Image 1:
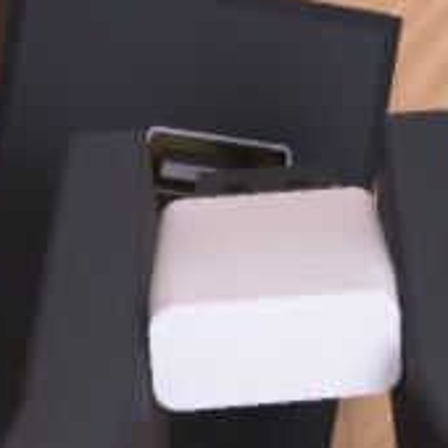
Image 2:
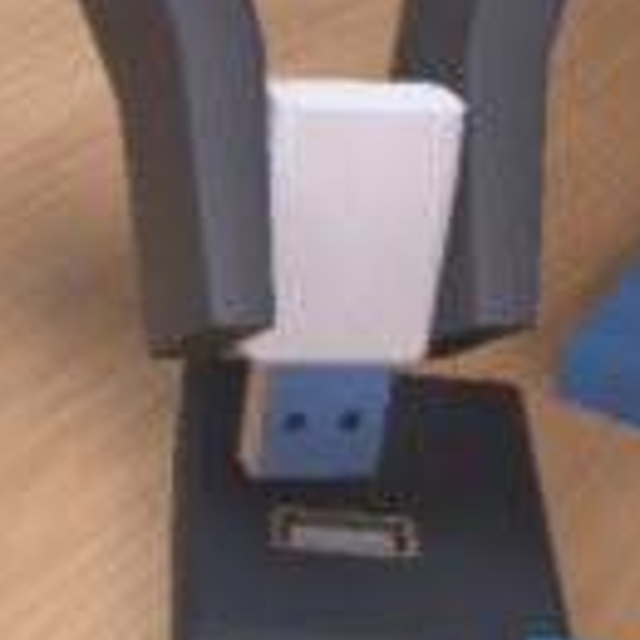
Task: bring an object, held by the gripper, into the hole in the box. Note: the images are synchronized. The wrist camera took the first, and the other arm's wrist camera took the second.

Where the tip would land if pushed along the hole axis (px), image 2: (296, 526)
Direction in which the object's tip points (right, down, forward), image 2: [-0.10, 0.85, 0.52]
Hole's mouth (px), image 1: (215, 168)
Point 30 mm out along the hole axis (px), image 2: (398, 254)
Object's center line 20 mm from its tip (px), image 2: (338, 261)
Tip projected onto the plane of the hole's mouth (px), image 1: (263, 180)
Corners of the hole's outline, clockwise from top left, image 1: (151, 129), (288, 150), (279, 205), (141, 185)
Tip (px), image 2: (307, 466)

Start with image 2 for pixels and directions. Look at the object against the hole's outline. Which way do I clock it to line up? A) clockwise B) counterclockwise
A

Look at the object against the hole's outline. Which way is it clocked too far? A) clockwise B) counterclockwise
B
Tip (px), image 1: (267, 191)
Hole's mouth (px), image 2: (344, 533)
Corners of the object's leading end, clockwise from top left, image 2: (238, 456), (361, 455), (376, 476), (251, 479)

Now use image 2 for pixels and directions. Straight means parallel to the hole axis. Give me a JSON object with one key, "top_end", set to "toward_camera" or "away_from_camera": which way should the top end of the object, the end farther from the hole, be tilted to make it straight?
{"top_end": "toward_camera"}

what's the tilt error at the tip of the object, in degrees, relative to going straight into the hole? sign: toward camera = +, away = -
+10°
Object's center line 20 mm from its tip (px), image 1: (272, 272)

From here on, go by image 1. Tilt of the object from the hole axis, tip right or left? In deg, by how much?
2° right

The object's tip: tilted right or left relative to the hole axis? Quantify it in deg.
2° right

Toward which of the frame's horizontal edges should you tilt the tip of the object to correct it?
Toward the bottom edge

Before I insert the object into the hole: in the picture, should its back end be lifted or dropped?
Lifted
